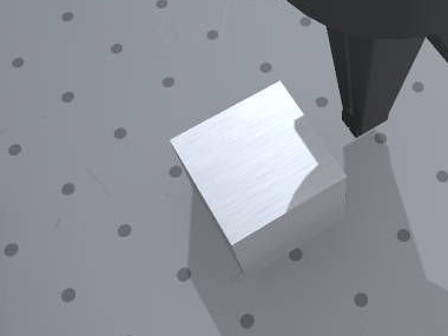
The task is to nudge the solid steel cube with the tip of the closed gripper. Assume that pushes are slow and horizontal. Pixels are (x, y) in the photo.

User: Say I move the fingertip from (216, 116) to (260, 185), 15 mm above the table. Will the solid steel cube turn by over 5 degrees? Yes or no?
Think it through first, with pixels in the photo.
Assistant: In the photo, it goes mostly down.
The center of mass is at (262, 182). Projected to the push's height, it's at (264, 191).
The push's line passes through the center of mass.
Pushing down, through the center of mass, slides it with almost no turn.
Answer: No
